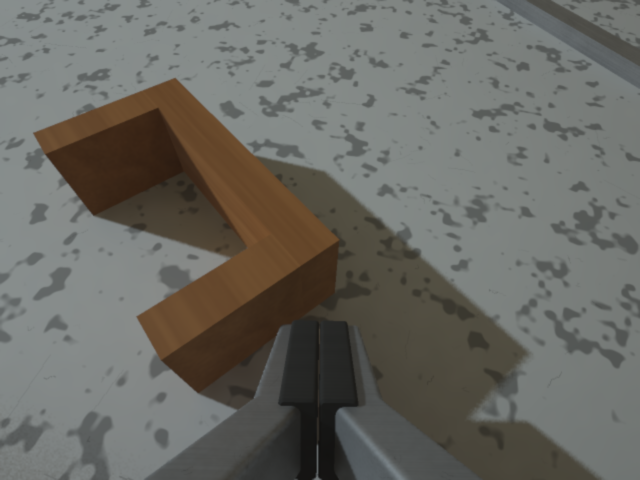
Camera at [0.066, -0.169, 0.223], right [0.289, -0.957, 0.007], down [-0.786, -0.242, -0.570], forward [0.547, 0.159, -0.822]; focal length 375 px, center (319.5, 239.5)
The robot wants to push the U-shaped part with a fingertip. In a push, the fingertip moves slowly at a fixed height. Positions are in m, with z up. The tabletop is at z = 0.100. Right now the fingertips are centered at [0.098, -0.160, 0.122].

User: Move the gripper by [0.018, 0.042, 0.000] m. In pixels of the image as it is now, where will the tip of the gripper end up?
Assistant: [207, 258]

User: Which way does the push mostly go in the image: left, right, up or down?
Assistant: left

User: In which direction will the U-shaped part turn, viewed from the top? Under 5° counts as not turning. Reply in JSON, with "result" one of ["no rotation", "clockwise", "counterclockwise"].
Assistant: {"result": "clockwise"}

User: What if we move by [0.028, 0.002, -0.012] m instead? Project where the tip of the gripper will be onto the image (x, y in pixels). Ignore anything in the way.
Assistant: [336, 283]
